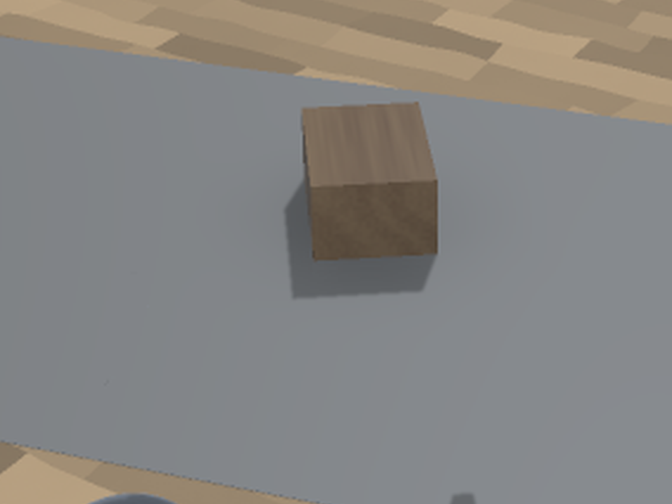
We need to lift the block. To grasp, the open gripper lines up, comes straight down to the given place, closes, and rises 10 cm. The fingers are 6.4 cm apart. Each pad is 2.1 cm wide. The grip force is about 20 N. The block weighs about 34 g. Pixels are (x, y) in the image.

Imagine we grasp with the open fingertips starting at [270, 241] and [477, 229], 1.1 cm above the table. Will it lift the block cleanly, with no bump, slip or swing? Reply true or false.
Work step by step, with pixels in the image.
Way in: clear.
The fingers overlap it by 1.5 cm from their tips.
Width at the pads: 3.8 cm
Once gripped, the pads press on it head-on.
Weight: about 34 g
Center of mass: [367, 179], 2.6 cm horizontally from the middle of where it's gripped
The pads can hold that.
Answer: true
